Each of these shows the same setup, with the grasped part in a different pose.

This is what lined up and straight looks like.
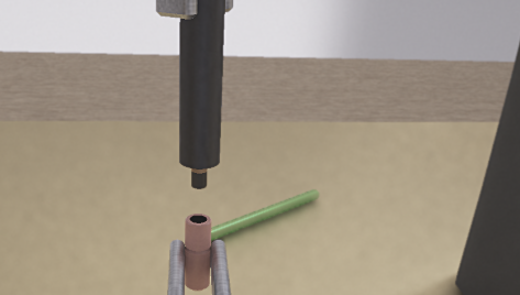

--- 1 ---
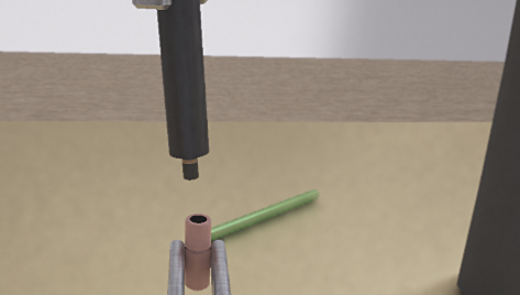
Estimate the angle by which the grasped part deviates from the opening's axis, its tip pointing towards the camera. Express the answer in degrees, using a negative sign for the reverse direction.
+3
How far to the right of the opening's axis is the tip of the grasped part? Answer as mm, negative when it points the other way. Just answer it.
-2
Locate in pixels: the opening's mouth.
(198, 219)
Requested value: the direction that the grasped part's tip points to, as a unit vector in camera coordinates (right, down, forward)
[0.07, 0.94, 0.35]

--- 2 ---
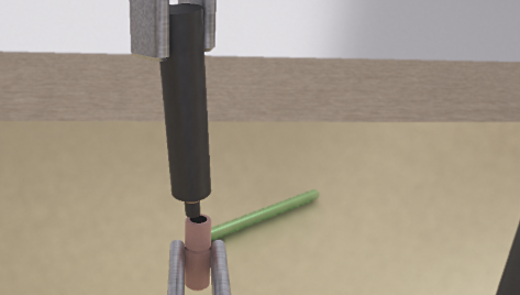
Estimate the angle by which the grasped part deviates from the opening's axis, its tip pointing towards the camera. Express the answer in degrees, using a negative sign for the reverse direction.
-6
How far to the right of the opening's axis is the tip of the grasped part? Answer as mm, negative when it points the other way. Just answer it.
-2
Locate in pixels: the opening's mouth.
(198, 219)
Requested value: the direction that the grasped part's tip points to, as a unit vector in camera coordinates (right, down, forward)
[0.07, 0.87, 0.48]

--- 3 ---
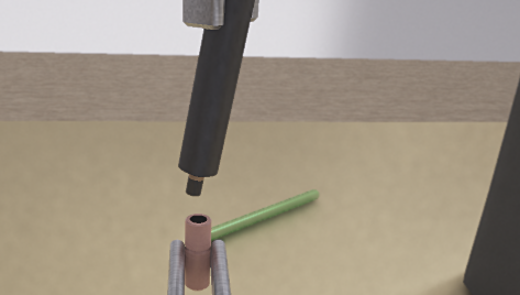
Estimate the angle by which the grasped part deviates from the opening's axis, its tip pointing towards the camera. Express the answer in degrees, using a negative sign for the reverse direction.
+2
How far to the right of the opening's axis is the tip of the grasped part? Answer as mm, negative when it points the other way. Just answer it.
-2
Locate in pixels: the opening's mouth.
(198, 219)
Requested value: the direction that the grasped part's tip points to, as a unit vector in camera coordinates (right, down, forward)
[-0.18, 0.92, 0.36]
